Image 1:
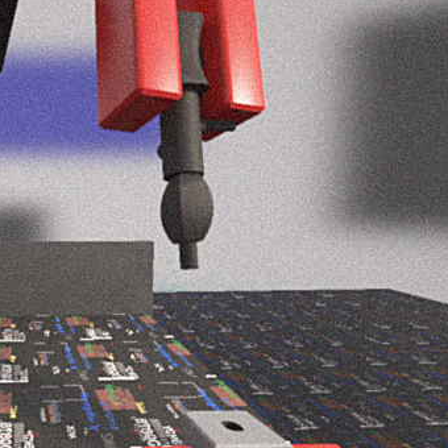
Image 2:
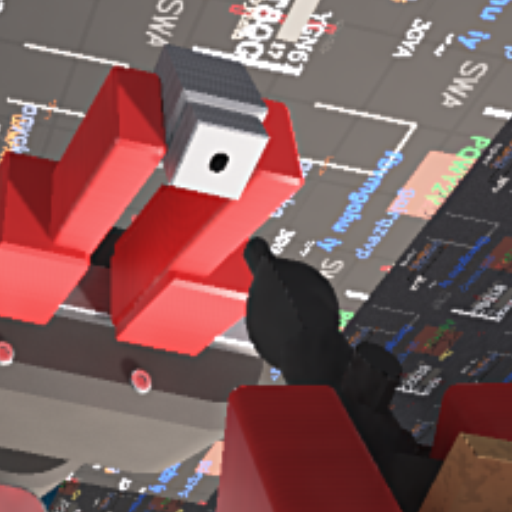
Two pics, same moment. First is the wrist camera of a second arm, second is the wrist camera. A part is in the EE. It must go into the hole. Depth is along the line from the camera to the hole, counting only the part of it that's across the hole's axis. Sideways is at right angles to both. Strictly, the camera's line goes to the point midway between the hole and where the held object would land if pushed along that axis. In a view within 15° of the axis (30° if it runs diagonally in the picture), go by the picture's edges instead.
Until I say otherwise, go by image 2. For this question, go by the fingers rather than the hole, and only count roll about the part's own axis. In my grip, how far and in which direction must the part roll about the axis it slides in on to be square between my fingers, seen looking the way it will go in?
13° counterclockwise
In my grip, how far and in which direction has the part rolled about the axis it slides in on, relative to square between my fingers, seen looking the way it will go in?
13° clockwise
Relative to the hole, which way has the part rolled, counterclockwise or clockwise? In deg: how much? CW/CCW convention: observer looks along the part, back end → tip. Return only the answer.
Counterclockwise, 2 deg
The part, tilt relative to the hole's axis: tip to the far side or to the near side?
Far side
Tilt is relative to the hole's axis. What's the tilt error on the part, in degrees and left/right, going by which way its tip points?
5° left
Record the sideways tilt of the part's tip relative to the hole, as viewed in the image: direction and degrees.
Left, 5°
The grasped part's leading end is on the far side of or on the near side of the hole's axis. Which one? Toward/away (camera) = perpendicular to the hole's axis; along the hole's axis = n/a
Near side
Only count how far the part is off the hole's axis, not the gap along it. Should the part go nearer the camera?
No
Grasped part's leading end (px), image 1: (189, 269)
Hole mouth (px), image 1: (232, 426)
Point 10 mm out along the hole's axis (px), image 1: (231, 367)
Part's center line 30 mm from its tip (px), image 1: (179, 122)
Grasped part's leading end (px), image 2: (254, 249)
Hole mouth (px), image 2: (218, 162)
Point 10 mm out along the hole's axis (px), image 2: (235, 203)
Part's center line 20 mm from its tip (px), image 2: (320, 369)
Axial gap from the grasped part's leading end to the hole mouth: 2.70 cm
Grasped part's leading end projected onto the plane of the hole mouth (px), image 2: (204, 128)
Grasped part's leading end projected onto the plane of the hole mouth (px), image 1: (191, 412)
